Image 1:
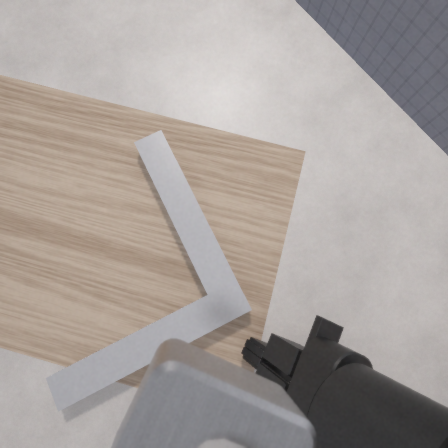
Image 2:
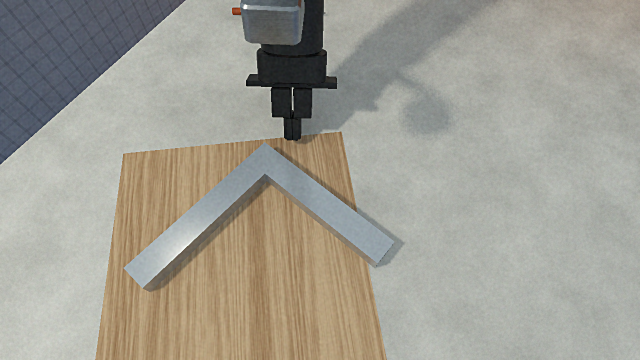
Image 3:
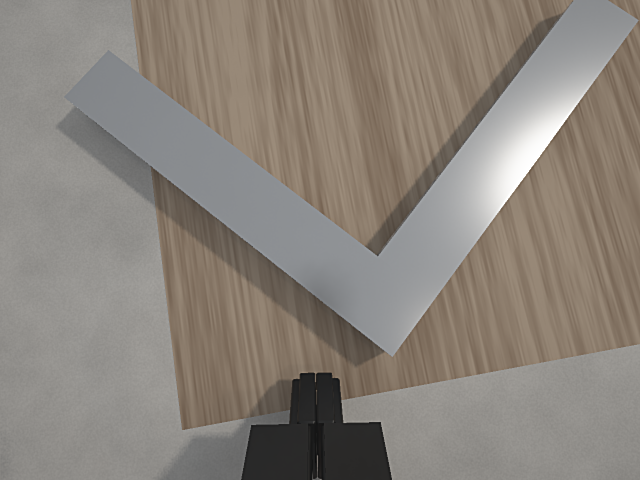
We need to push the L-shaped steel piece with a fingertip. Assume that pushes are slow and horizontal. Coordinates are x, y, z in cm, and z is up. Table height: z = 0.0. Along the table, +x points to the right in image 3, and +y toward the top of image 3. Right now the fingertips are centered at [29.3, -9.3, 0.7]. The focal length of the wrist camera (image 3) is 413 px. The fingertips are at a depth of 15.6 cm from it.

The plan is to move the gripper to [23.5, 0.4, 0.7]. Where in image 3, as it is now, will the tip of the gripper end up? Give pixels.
[176, 153]

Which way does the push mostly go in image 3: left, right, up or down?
up

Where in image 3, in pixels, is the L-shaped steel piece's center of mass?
[369, 171]

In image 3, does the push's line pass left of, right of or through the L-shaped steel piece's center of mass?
Left of it

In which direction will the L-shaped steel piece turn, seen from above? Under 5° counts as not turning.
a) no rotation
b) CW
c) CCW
b
